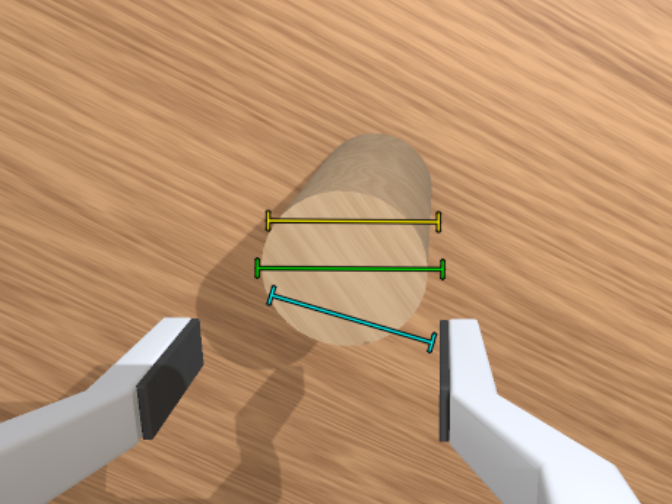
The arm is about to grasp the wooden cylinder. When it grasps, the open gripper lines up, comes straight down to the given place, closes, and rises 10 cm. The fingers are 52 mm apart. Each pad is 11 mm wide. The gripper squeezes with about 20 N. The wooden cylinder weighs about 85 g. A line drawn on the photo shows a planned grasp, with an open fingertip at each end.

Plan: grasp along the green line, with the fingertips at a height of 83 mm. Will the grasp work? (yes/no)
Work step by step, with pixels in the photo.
Open fingertips: (257, 268) and (442, 269)
Way in: clear.
The fingers overlap it by 3 mm from their tips.
Width at the pads: 45 mm
Once gripped, the pads press on it head-on.
Weight: about 85 g
Center of mass: (363, 221), 1 mm horizontally from the middle of where it's gripped
The pads can hold that.
Answer: yes
